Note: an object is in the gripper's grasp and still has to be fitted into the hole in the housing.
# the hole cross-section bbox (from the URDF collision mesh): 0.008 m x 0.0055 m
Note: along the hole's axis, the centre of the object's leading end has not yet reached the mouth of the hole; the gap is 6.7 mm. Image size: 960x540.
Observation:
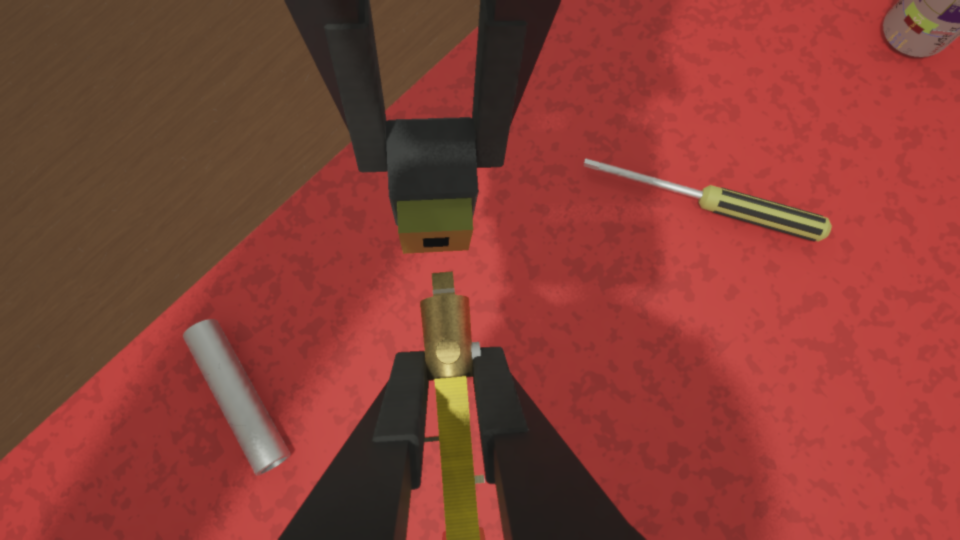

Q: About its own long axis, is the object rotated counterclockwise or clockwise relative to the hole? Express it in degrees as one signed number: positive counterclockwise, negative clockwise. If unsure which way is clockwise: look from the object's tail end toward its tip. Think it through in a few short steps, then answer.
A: Across its tip, its midline runs from (431, 276) to (453, 274)
Matched to the hole, that would run from (431, 275) to (453, 274)
So it's rolled about 2° counterclockwise
So: 2
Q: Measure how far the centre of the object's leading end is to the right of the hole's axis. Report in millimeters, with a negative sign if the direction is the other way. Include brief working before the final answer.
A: Tip at (442, 275), hole at (436, 242)
Gap along the axis ≈ 6.7 mm
Pushed straight in, it lands at (440, 245)
Its miss has a component of 4.6 px right
Scale that way ≈ 4.65 px/mm
Offset = 4.6 / 4.65 = 1.0 mm
So: 1.0
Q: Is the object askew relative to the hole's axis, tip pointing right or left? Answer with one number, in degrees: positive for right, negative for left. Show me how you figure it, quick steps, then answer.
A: Tip at (442, 275)
50 mm back along its center line: (462, 523)
If it were straight, that would be at (457, 523)
The difference has a component of 5.3 px right
At about 5.09 px/mm, that's 5.3 / 5.09 = 1.0 mm
Its tail end leans asin(1.0 / 50) = 1° that way, so its tip points left
So: -1
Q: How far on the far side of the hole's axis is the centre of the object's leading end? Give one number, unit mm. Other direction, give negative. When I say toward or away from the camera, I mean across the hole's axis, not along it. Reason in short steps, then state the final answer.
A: Tip at (442, 275), hole at (436, 242)
Gap along the axis ≈ 6.7 mm
Pushed straight in, it lands at (440, 245)
Its miss has a component of 2.9 px to the far side
Scale that way ≈ 1.16 px/mm
Offset = 2.9 / 1.16 = 2.5 mm
So: 2.5
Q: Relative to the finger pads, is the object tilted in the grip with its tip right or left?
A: left
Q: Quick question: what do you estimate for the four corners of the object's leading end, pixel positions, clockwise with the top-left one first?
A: (431, 272), (453, 270), (453, 277), (432, 279)
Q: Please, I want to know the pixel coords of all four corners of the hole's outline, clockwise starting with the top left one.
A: (422, 238), (449, 237), (448, 246), (423, 247)
